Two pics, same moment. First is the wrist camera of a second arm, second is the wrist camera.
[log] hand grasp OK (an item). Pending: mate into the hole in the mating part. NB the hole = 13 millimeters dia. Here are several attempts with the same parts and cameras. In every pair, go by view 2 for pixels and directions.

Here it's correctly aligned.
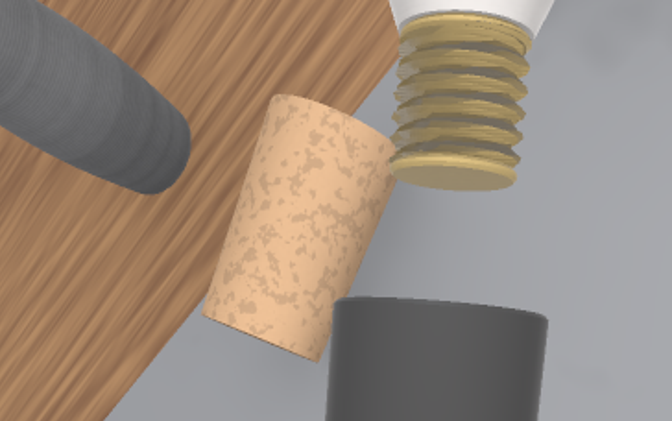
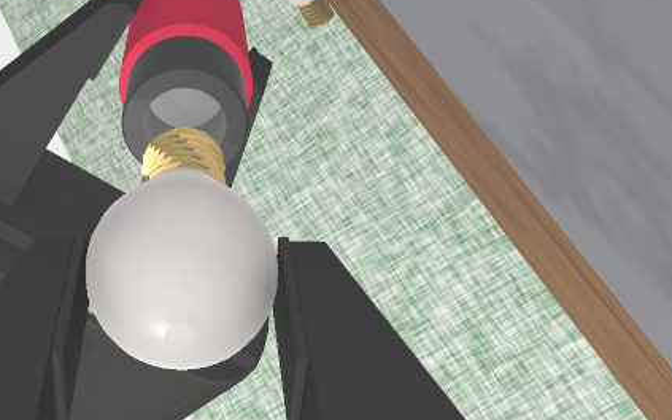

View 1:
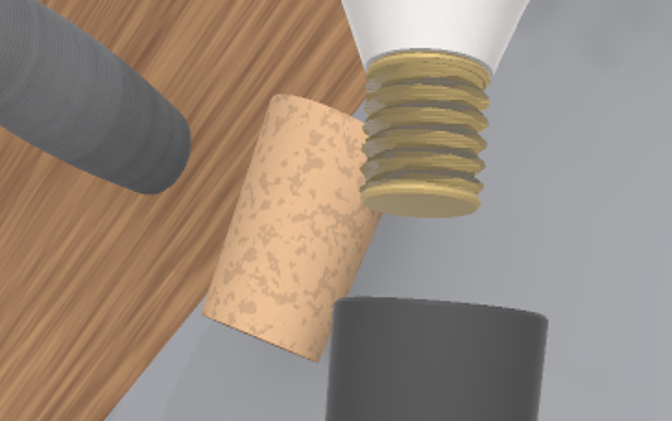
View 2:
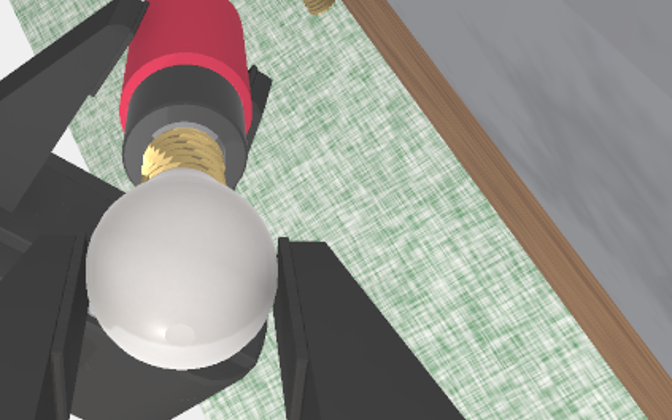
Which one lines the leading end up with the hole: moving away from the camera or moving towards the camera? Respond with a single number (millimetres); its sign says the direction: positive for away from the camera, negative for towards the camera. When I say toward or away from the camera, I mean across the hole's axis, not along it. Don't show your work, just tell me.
5.3
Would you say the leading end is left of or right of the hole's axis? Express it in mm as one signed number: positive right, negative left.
-0.1
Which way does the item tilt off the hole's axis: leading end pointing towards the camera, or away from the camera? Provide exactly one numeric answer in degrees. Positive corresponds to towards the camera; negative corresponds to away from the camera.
-3
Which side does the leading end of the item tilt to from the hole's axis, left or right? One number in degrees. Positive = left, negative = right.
0

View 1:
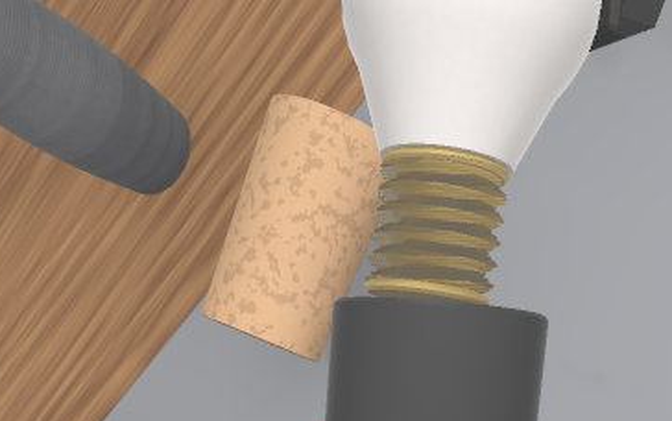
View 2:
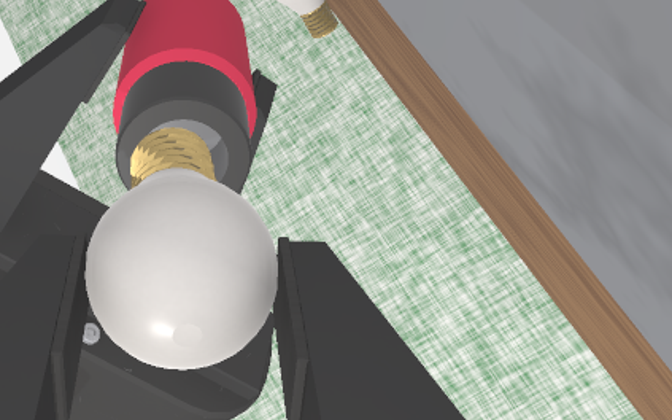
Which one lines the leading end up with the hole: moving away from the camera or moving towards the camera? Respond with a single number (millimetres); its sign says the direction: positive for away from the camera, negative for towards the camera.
-0.1
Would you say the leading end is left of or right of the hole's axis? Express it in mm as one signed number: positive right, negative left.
-1.7
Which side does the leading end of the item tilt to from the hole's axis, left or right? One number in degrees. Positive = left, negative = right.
4

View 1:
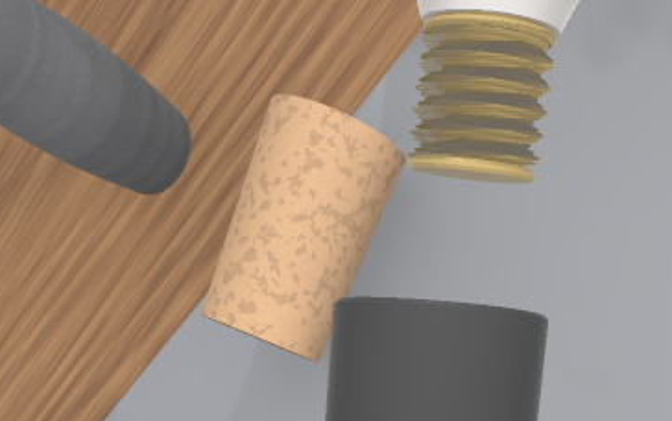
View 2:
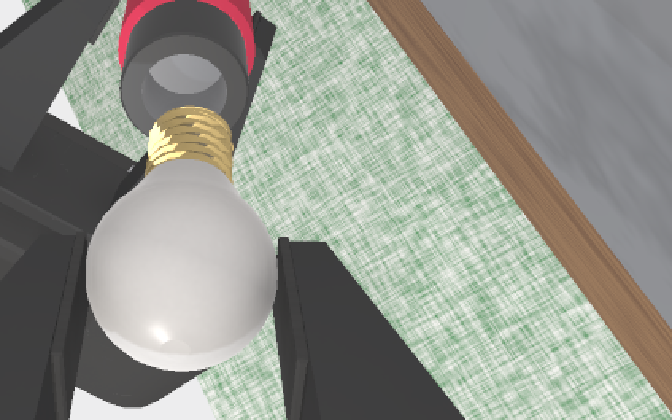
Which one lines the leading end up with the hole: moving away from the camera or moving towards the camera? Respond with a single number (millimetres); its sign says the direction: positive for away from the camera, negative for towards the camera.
-0.9
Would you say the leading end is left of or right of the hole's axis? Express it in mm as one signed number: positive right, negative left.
1.3
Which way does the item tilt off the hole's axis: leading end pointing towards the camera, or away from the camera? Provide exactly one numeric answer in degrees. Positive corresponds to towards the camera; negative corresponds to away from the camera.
7
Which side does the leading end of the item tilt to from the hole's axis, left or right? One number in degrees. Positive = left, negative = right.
-2

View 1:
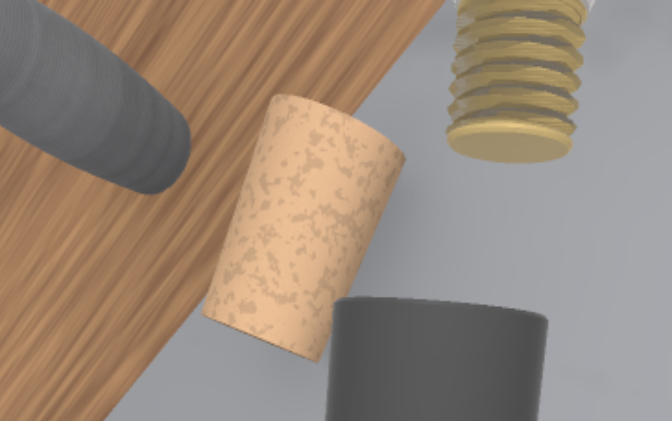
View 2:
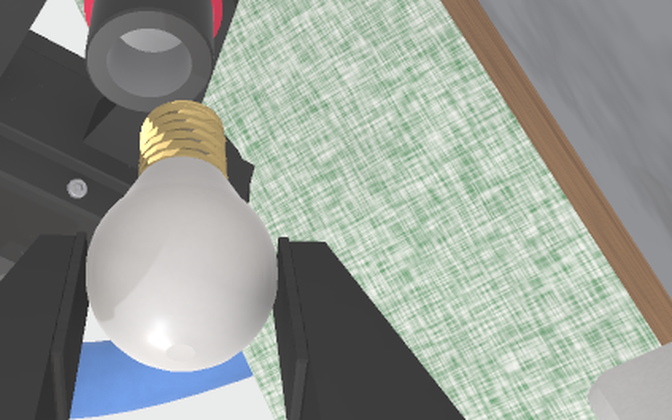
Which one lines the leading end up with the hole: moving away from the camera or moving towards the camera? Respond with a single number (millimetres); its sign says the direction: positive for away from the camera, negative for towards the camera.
-0.2
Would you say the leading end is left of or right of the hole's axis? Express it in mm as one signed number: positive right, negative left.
5.4
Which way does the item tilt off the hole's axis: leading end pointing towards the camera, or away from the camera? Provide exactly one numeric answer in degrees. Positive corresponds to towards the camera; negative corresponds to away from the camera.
-1
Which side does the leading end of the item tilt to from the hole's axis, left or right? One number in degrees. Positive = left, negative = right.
0

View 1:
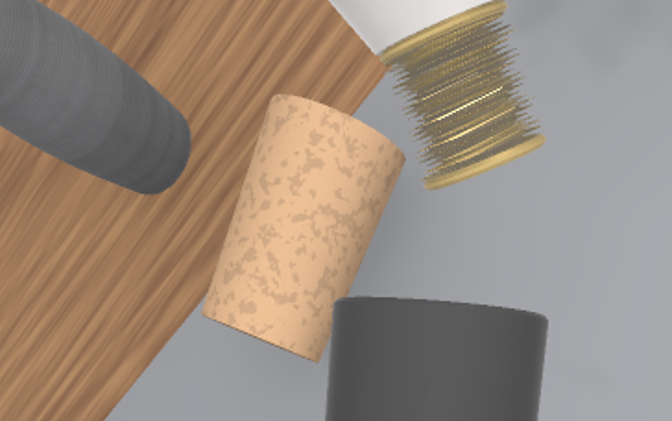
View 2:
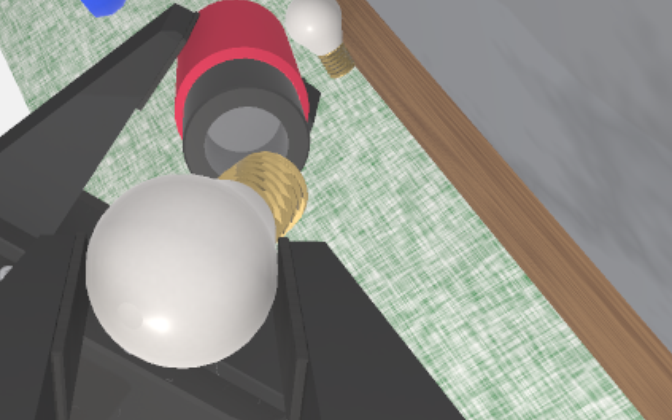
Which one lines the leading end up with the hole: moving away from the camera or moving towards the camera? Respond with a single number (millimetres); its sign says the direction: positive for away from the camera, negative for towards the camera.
-1.5
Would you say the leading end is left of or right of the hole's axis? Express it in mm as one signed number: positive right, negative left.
2.5
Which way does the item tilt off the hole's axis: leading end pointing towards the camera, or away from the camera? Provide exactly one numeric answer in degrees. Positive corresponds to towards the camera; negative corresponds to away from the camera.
-8
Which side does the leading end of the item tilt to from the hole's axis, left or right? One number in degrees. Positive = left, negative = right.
-28
